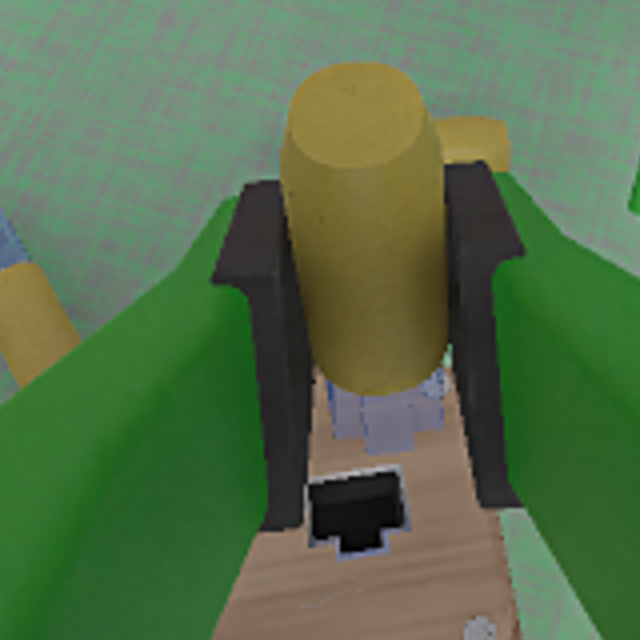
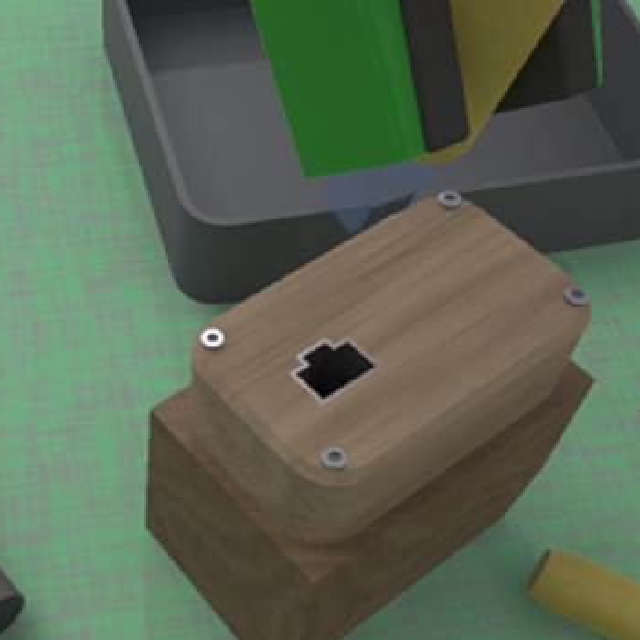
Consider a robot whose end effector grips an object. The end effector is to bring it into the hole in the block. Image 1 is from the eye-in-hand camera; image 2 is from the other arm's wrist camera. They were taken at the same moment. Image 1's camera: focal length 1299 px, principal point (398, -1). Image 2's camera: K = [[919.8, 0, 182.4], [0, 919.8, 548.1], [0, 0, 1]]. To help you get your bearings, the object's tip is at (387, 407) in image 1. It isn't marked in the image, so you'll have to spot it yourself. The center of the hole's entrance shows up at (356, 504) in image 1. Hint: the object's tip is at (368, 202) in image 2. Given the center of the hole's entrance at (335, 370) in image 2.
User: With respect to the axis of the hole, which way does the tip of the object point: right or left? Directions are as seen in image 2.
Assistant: left

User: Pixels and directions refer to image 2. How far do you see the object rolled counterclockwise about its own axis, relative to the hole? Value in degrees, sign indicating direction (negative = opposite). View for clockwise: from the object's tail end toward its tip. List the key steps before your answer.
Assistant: Across its tip, its midline runs from (350, 177) to (387, 226)
Matched to the hole, that would run from (348, 178) to (389, 225)
So it's rolled about 5° clockwise
=> -5

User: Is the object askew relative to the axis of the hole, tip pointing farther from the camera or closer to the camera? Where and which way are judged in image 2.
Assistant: farther

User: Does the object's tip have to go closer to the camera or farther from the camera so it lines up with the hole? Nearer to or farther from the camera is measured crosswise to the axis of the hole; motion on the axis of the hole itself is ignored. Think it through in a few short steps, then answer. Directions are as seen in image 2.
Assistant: Tip at (368, 202), hole at (335, 370)
Gap along the axis ≈ 38.5 mm
Pushed straight in, it lands at (329, 385)
Its miss has a component of 15.7 px closer to the camera
Scale that way ≈ 4.5 px/mm
Offset = 15.7 / 4.5 = 3.5 mm
=> farther

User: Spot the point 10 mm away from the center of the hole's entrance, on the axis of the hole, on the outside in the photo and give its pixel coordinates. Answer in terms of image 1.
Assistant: (357, 487)

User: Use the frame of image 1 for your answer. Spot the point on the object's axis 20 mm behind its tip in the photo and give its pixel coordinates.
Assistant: (376, 304)

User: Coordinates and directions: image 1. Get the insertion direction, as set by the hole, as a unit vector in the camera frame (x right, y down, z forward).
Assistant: [-0.04, 0.54, 0.84]

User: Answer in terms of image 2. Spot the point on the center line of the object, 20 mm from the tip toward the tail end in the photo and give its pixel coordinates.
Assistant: (434, 83)

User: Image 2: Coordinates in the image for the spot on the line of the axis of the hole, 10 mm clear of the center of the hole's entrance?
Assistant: (344, 330)

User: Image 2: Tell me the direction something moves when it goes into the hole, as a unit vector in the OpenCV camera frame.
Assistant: [0.00, 0.49, 0.87]

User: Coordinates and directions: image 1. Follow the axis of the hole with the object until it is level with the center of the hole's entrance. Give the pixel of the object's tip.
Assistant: (377, 487)

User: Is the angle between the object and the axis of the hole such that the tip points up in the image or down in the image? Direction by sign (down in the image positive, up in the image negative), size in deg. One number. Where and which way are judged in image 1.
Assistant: +13

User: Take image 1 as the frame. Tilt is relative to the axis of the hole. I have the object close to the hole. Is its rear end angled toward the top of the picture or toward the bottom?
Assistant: Top
